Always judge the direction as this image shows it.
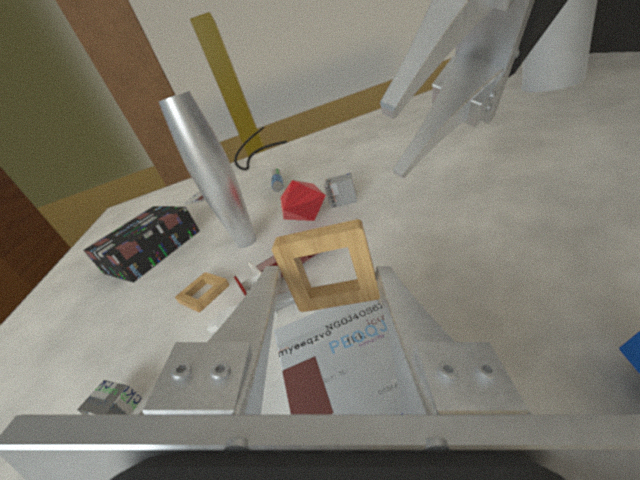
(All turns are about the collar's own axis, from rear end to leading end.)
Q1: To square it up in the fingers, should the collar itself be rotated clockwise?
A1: yes
